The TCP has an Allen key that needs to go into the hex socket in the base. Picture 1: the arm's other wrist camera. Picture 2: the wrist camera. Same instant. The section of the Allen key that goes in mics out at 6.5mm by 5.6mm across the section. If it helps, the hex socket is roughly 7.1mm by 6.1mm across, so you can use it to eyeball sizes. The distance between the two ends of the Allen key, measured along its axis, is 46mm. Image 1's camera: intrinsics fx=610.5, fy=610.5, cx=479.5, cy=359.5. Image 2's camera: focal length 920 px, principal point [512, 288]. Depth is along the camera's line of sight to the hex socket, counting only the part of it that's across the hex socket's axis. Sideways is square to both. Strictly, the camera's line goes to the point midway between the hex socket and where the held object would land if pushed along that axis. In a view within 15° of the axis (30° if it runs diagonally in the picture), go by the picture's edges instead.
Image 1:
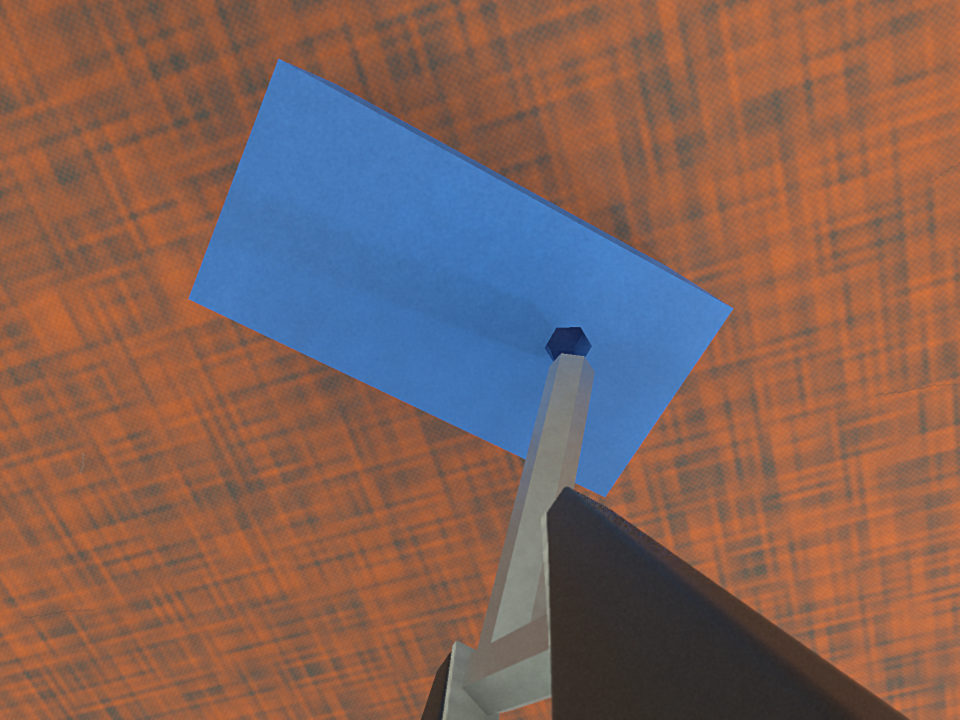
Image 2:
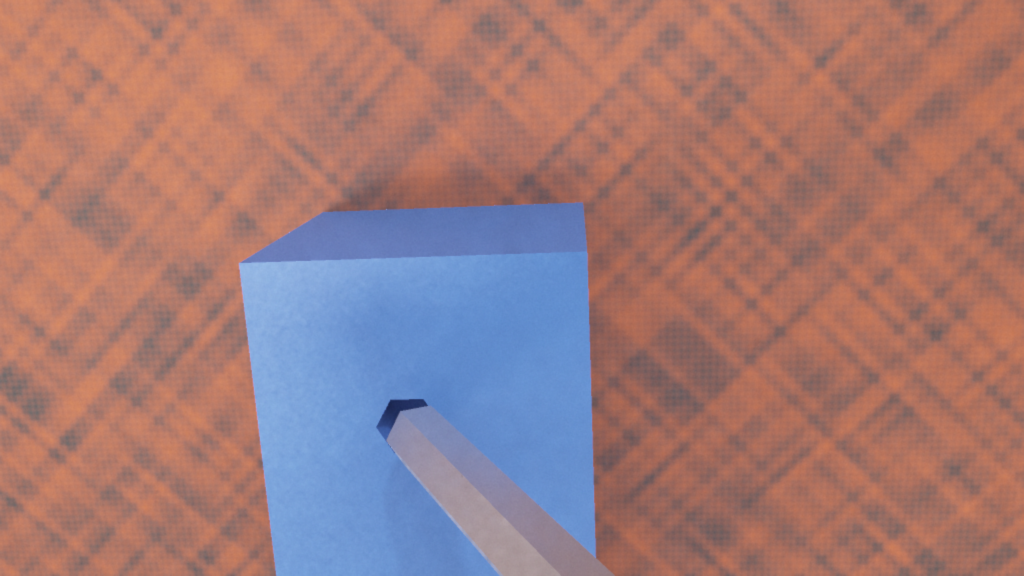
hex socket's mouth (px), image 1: [568, 347]
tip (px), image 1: [572, 367]
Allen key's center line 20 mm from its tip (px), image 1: [547, 481]
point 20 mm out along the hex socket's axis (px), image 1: [590, 399]
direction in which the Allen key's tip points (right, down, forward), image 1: [0.26, -0.68, 0.68]
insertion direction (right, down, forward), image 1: [0.00, -0.33, 0.95]
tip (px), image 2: [415, 432]
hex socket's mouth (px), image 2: [408, 426]
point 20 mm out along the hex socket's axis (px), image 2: [368, 517]
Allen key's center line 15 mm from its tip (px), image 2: [474, 494]
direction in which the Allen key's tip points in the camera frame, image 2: [-0.44, -0.22, 0.87]
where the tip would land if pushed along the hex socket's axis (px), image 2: [421, 417]
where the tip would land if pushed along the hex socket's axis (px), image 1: [568, 358]
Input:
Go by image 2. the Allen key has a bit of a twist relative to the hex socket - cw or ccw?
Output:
cw
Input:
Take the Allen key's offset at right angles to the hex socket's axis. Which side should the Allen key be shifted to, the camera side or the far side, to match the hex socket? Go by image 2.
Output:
The far side, 1 mm.
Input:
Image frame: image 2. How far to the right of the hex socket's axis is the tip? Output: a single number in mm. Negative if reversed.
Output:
1
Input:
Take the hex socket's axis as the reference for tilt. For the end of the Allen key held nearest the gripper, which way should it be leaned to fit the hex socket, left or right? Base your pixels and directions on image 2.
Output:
left
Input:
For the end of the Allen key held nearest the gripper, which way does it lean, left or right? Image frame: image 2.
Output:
right
